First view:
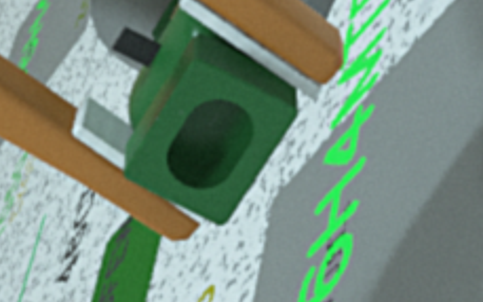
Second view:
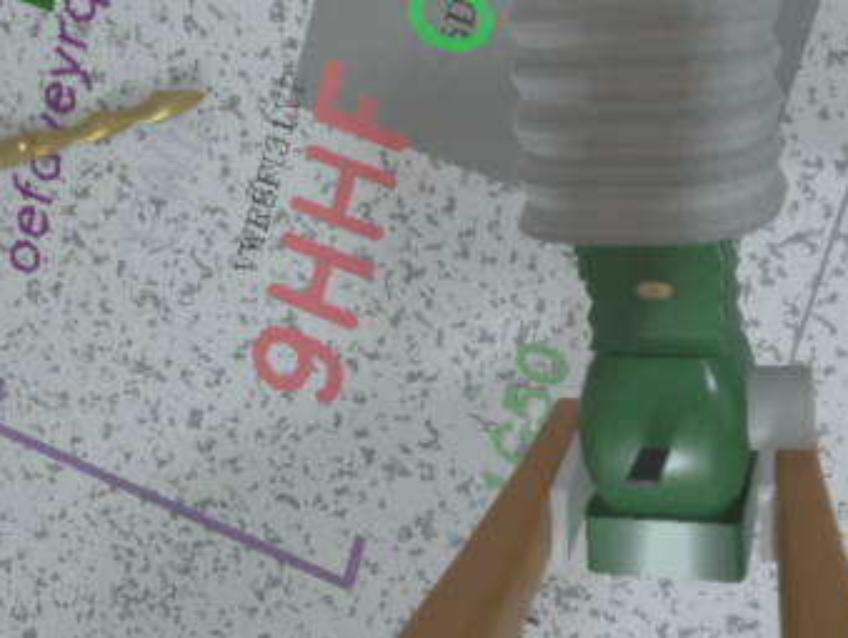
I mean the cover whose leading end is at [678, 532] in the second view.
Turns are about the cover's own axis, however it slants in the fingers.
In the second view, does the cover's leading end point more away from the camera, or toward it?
Away
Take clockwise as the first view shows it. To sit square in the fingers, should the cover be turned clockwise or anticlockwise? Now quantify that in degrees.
7.5° clockwise
